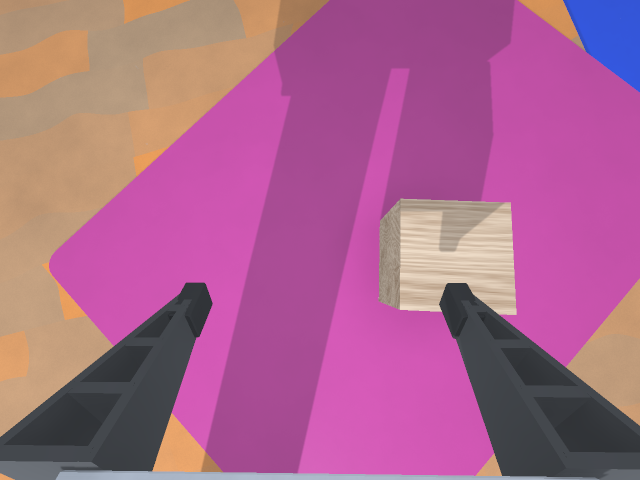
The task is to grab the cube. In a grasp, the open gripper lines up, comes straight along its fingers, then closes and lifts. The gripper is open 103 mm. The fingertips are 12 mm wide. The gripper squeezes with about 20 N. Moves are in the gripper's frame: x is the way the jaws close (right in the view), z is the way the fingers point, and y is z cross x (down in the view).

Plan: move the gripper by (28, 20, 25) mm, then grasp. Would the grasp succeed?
No
